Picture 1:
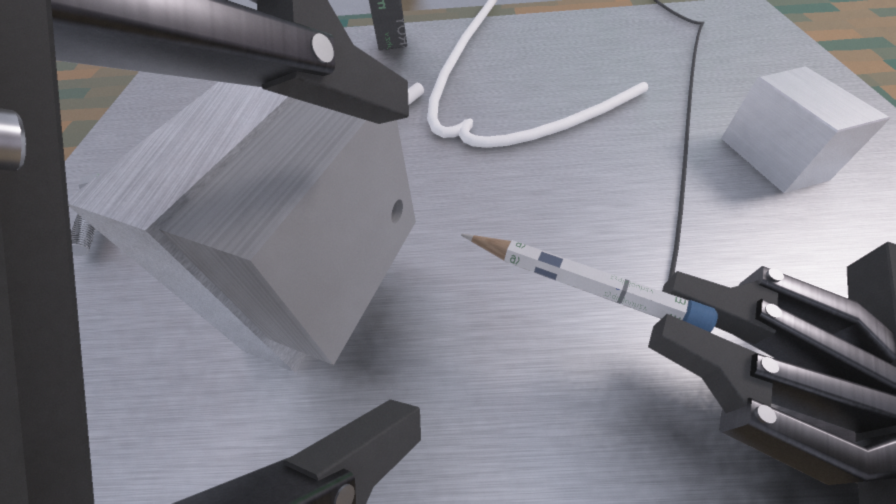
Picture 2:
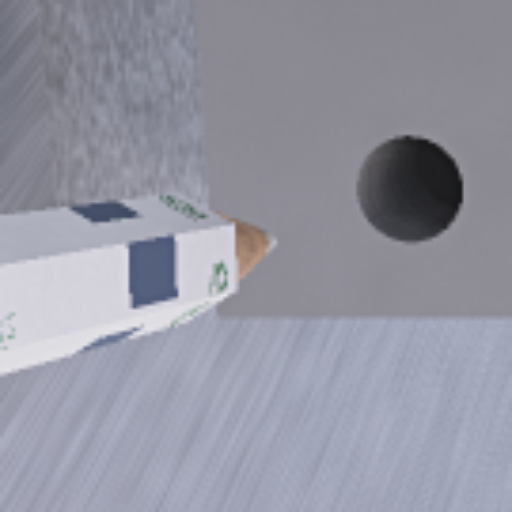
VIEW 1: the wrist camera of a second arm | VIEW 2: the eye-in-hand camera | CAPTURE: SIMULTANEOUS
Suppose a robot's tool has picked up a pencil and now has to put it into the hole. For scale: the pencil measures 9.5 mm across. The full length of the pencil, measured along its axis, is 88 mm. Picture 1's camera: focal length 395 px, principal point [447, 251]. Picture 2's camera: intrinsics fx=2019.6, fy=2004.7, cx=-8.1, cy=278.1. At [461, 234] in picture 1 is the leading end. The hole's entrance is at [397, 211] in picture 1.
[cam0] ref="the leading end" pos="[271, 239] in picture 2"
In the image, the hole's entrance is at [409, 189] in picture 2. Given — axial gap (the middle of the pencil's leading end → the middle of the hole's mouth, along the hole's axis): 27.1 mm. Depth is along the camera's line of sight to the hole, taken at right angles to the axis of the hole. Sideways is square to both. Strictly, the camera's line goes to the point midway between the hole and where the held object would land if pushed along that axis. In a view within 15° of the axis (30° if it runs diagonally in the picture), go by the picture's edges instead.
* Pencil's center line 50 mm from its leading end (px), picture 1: [590, 280]
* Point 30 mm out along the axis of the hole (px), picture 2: [307, 242]
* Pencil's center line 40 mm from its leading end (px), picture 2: [63, 282]
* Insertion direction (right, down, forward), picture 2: [0.45, -0.18, 0.88]
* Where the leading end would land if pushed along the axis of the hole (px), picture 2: [367, 193]
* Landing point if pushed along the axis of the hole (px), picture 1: [399, 217]

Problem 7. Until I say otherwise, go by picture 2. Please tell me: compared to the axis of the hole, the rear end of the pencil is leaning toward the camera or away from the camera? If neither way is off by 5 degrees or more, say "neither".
neither

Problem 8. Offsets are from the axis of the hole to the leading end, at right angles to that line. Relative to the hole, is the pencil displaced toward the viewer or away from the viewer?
Away from the viewer

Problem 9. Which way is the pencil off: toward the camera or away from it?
Away from the camera, 3.7 mm.

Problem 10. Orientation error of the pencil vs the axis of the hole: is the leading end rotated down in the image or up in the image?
Down

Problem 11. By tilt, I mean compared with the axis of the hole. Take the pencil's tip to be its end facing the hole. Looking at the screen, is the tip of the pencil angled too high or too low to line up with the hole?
Too low
